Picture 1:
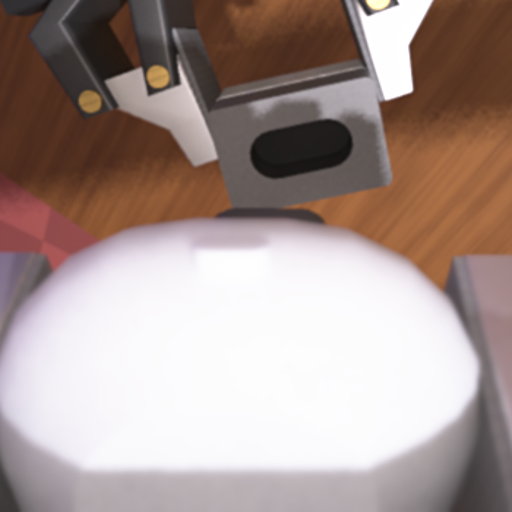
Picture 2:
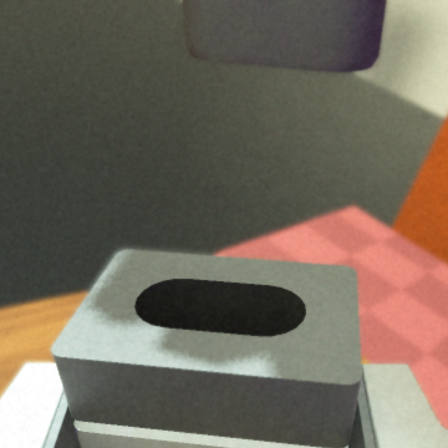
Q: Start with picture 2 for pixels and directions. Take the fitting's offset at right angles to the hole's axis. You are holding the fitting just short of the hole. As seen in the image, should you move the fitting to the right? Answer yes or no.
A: No
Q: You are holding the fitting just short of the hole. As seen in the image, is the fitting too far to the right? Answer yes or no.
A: Yes
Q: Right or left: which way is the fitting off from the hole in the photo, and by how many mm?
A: Right, 6.4 mm
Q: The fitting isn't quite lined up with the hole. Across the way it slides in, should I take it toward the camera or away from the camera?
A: toward
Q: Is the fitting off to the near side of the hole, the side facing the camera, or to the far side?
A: far
